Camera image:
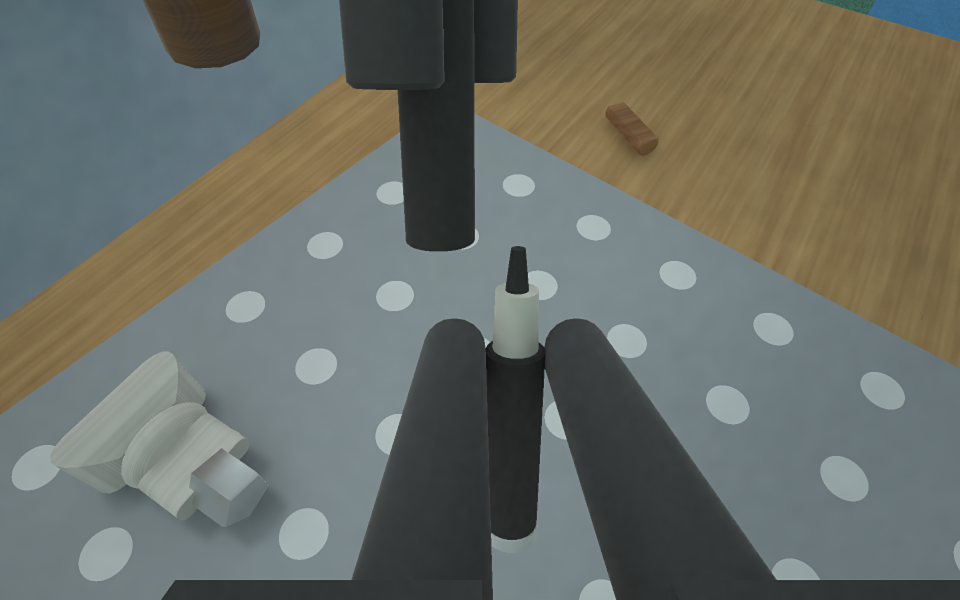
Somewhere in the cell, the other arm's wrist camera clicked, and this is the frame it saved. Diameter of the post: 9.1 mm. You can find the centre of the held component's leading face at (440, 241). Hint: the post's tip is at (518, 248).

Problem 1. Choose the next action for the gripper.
Shift the held component 14.6 mm right and 4.0 mm to the near side. Then slide it straight on.
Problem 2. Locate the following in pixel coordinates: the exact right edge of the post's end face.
(525, 248)
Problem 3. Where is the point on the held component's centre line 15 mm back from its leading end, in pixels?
(438, 161)
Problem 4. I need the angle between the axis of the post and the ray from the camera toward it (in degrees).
72°
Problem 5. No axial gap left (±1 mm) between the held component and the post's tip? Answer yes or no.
yes
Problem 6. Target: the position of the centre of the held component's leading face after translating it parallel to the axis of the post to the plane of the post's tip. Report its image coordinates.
(440, 241)
